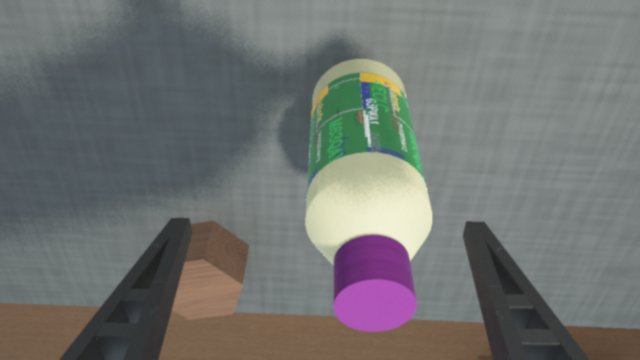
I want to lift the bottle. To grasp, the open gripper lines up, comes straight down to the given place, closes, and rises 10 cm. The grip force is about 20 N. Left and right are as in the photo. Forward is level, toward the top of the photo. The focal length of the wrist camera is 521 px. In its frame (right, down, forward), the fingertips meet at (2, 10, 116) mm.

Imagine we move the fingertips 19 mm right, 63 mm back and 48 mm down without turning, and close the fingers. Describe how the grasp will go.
It's held firmly, and lifts cleanly.
